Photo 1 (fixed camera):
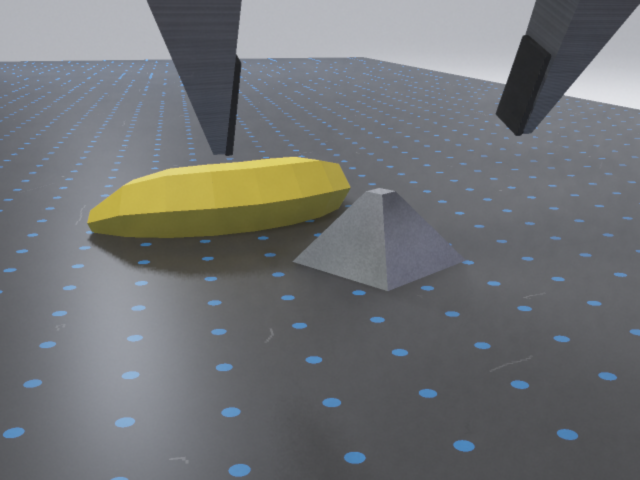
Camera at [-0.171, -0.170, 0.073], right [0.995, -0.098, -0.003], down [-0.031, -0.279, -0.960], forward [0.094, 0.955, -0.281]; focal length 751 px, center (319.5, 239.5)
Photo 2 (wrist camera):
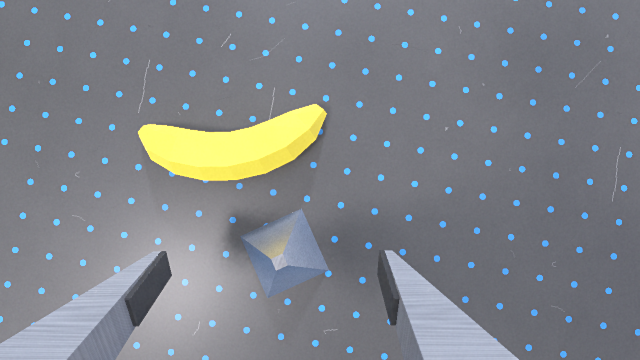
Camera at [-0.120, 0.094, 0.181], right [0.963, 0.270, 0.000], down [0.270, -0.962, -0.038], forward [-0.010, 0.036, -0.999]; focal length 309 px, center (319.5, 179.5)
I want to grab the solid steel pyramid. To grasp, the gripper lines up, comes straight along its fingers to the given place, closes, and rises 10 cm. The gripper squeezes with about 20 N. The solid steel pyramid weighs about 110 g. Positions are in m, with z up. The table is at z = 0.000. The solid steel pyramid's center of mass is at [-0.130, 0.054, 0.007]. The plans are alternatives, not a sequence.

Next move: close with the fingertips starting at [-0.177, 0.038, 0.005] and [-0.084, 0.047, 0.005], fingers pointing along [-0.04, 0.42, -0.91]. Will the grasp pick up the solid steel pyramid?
No

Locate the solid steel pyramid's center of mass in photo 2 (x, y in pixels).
[283, 255]

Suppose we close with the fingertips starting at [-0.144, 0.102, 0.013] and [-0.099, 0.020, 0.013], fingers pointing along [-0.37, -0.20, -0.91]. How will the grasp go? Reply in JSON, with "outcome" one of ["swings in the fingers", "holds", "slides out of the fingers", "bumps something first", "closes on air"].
{"outcome": "bumps something first"}
